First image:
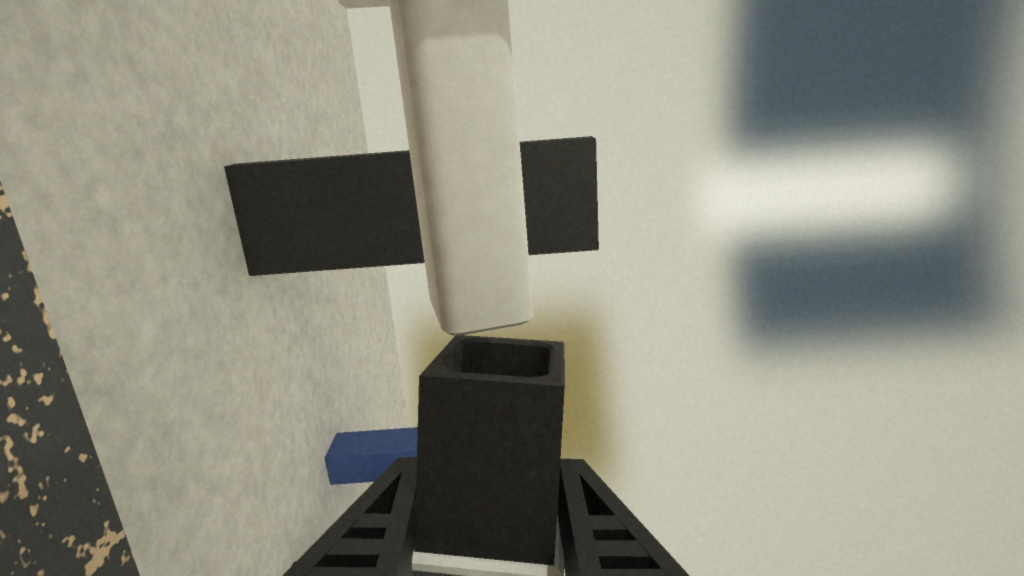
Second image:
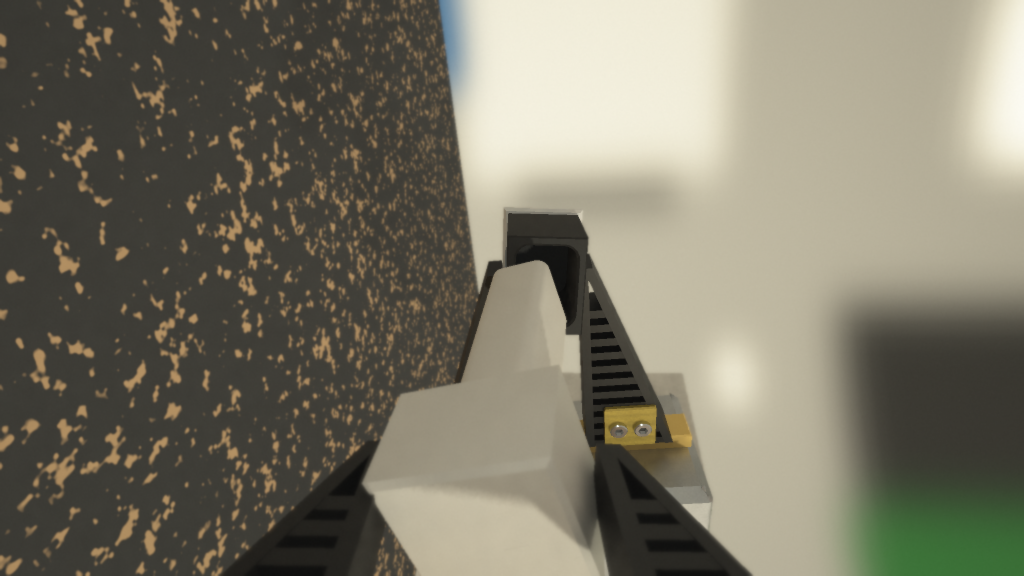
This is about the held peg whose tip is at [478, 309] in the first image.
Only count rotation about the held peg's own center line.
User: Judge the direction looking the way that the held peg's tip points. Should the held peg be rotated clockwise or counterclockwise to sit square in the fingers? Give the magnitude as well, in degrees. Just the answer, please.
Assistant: 20° clockwise
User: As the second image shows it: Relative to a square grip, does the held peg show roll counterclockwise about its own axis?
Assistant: Yes
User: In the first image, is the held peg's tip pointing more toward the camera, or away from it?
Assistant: Away
